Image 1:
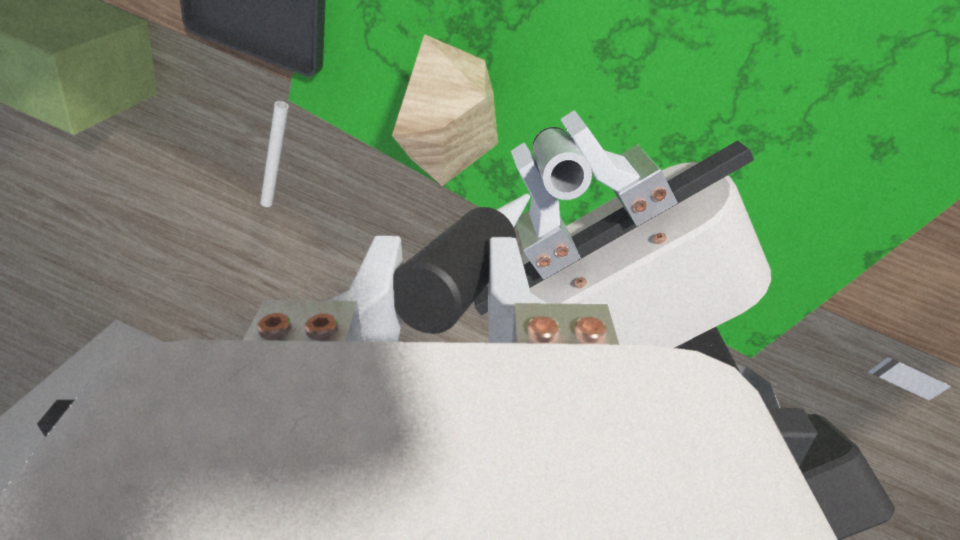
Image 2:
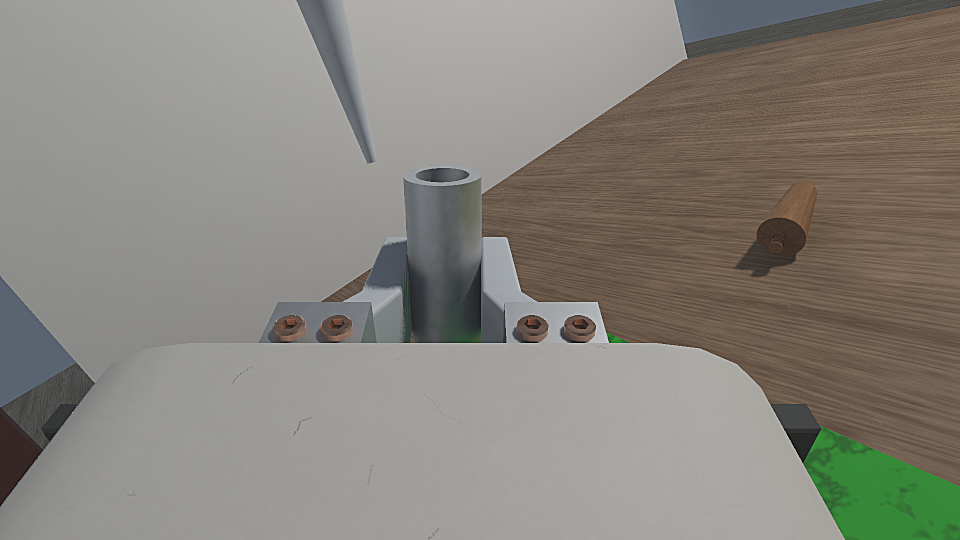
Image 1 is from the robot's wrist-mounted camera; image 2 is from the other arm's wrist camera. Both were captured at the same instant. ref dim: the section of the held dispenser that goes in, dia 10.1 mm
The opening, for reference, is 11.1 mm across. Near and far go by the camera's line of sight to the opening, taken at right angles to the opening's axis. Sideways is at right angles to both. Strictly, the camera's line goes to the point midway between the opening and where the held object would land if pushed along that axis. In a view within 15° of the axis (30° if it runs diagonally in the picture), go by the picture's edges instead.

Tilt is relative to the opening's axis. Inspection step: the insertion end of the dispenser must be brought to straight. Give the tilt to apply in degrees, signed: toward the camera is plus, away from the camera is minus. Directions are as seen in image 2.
-14°
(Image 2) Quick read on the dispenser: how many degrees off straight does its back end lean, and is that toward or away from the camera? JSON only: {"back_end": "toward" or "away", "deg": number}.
{"back_end": "away", "deg": 14}
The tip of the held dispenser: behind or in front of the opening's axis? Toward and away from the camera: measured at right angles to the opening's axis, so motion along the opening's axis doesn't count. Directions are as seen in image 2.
behind
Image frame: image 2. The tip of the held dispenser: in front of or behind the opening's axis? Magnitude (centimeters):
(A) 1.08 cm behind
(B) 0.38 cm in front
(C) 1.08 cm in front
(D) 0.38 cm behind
D
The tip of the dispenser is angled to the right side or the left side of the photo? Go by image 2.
It is angled to the right side.
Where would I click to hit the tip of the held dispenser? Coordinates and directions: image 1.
[526, 196]
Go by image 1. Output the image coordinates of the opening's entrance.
[567, 176]
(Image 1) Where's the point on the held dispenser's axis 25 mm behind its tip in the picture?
[504, 219]
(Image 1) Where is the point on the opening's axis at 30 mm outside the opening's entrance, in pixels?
[582, 205]
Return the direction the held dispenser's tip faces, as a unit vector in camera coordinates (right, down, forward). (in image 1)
[0.34, -0.38, 0.86]
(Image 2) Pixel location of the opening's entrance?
[442, 174]
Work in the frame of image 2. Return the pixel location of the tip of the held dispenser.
[372, 162]
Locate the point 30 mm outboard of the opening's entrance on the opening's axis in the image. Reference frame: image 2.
[437, 13]
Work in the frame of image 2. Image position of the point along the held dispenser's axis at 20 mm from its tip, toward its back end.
[340, 64]
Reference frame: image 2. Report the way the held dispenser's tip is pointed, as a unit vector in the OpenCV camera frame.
[0.27, 0.94, 0.21]
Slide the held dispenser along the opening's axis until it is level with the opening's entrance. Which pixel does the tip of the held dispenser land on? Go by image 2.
[372, 172]
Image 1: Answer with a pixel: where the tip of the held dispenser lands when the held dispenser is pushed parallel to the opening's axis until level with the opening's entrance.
[526, 195]
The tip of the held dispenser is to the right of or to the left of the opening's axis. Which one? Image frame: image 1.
left
